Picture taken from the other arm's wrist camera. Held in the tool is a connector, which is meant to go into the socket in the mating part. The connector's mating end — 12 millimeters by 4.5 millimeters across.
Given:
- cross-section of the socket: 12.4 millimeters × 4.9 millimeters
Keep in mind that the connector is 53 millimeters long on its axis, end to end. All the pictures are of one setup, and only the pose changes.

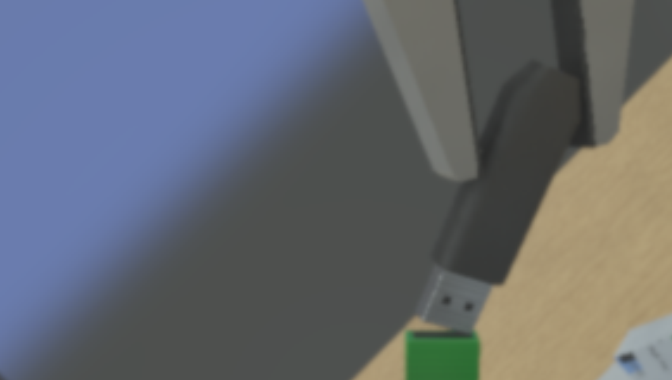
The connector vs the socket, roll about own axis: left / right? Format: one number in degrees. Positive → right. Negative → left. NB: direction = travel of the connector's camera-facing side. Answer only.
+17
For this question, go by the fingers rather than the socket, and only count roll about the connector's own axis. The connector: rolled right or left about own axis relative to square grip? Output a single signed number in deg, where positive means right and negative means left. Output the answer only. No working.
-4
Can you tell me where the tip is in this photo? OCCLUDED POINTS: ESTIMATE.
(443, 324)
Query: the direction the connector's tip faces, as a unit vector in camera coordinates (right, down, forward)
[-0.36, 0.85, 0.38]

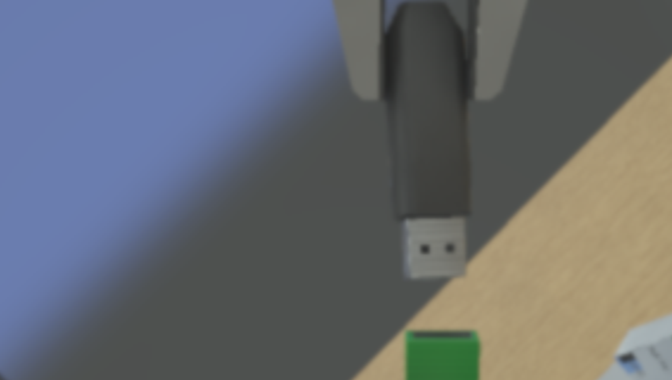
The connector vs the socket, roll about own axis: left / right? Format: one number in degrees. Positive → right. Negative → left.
+15
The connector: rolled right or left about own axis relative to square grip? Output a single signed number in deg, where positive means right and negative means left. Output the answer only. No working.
+14
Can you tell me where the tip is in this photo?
(435, 278)
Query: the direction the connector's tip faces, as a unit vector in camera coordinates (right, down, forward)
[0.06, 0.99, 0.10]

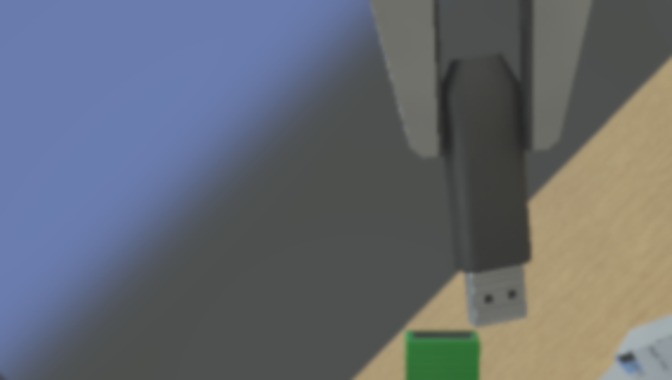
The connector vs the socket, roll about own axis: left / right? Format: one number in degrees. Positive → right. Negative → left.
+17
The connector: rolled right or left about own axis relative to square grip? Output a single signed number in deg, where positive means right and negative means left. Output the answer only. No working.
+17
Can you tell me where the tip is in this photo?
(498, 320)
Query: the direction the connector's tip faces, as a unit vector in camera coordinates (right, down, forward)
[0.13, 0.93, 0.33]

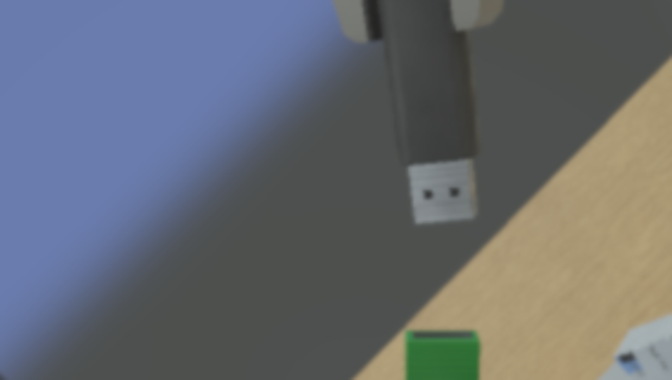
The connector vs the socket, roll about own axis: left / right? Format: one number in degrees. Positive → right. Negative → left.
-15
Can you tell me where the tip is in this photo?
(446, 219)
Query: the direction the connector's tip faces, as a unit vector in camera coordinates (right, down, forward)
[0.14, 0.91, 0.39]

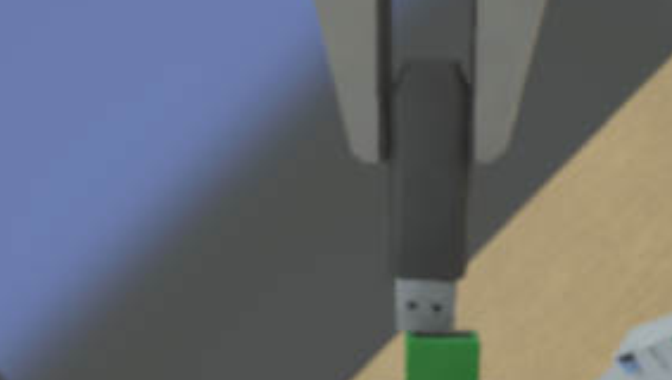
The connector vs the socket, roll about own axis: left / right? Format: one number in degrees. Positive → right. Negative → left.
-13
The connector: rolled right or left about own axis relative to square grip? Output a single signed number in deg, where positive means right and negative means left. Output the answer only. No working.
0
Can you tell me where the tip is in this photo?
(425, 329)
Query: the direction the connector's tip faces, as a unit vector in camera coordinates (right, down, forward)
[0.01, 0.90, 0.44]

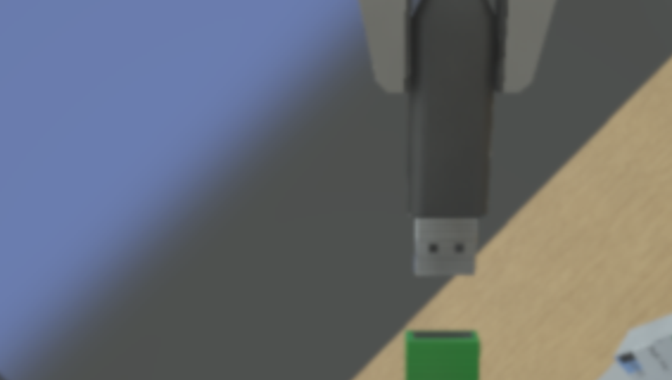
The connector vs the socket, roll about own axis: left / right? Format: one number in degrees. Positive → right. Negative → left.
0
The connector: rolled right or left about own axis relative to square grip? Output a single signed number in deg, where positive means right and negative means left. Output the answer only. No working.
0
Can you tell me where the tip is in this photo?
(444, 273)
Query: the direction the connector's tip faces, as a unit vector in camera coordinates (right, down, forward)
[0.00, 0.92, 0.38]

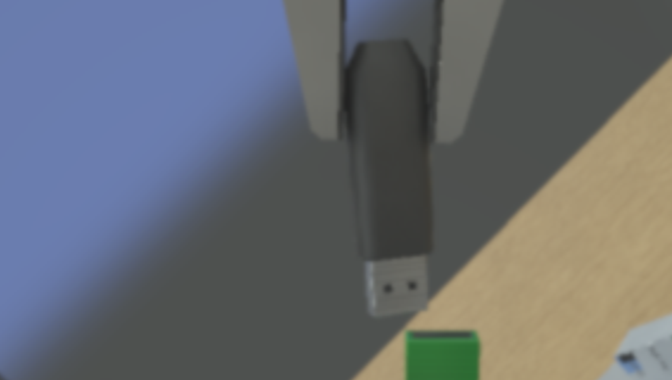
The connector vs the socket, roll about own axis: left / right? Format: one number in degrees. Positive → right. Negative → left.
+15
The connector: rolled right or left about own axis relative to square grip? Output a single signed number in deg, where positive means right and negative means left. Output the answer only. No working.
+15
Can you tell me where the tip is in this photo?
(398, 312)
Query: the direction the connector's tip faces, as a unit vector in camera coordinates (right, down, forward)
[0.07, 0.95, 0.32]
